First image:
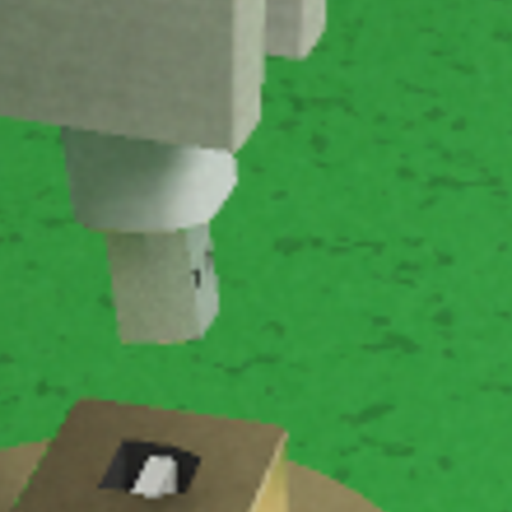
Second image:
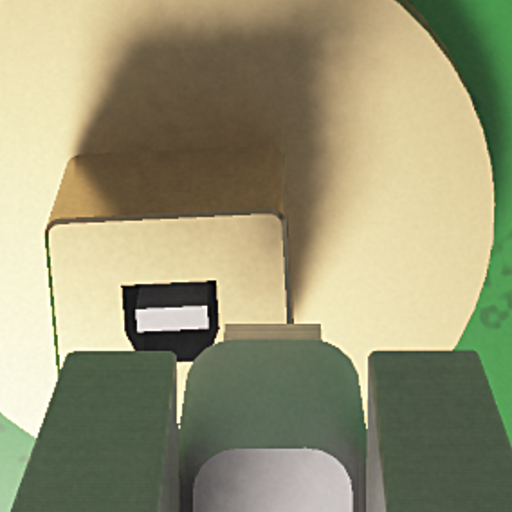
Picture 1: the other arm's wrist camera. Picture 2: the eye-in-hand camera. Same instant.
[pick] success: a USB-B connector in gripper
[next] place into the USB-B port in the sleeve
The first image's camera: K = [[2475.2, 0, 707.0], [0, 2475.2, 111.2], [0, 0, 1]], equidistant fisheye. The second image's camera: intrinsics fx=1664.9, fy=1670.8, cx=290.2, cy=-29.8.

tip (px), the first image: (172, 323)
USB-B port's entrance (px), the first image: (152, 468)
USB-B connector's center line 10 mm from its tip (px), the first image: (158, 223)
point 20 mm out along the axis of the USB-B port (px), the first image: (152, 270)
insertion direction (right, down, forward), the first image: [-0.10, 0.91, 0.40]
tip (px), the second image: (272, 365)
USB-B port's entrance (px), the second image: (171, 322)
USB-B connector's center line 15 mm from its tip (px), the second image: (272, 435)
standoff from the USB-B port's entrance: 9.8 mm
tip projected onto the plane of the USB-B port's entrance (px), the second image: (272, 312)
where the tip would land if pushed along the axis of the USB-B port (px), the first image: (172, 416)
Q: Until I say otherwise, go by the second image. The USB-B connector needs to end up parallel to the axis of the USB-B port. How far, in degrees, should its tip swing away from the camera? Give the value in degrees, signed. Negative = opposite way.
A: -8
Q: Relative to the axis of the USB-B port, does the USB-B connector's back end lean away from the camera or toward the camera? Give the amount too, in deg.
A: 8° toward
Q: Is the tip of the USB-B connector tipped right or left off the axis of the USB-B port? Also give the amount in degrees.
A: 1° right
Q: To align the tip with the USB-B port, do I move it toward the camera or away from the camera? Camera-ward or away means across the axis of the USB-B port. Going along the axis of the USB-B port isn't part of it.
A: away
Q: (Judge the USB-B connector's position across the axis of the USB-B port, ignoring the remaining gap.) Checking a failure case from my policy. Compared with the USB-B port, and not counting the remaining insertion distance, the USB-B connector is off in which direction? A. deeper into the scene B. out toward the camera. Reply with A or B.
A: B
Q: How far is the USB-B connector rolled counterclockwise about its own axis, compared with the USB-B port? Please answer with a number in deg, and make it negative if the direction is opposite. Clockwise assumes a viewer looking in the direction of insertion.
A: -3
